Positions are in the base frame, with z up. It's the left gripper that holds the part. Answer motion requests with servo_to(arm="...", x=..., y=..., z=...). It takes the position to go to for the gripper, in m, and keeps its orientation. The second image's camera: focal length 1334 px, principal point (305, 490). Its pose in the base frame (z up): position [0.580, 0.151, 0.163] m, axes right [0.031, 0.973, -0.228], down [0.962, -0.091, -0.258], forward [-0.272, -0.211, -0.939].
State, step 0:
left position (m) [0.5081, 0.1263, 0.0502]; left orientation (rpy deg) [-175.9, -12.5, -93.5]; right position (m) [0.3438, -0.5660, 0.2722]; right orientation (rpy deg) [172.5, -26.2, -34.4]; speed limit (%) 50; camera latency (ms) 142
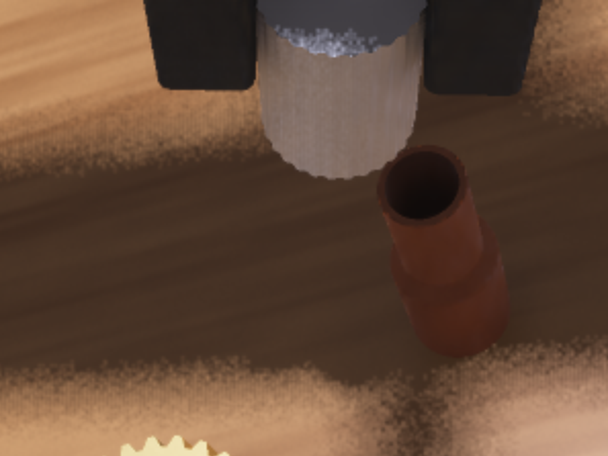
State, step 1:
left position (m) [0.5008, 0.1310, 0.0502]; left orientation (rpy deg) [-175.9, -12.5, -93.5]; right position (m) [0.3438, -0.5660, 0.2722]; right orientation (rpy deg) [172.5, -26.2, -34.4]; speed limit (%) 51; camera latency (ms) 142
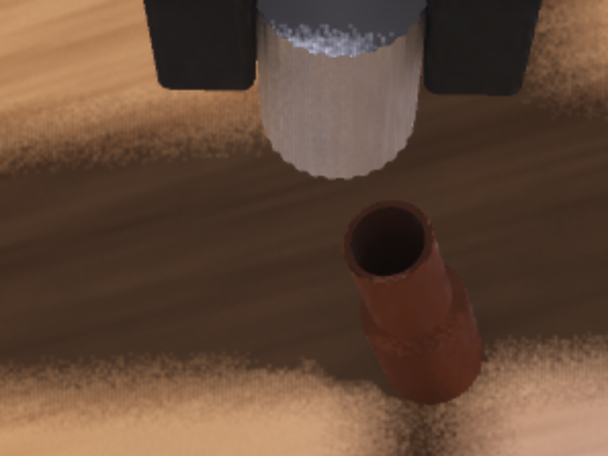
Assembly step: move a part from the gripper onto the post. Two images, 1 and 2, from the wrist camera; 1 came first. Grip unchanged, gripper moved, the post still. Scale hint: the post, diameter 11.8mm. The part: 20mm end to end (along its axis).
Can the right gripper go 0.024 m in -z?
servo_to(arm="right", x=0.3438, y=-0.5660, z=0.2482)
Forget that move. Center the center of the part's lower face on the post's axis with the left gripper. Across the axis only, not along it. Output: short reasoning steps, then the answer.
Now at [0.5008, 0.1310, 0.0502]
Move by [0.0012, 0.0002, 0.0000]
x: 0.5008 + 0.0012 = 0.5020
y: 0.1310 + 0.0002 = 0.1312
z: 0.0502 + 0.0000 = 0.0502
Answer: servo_to(arm="left", x=0.5020, y=0.1312, z=0.0502)
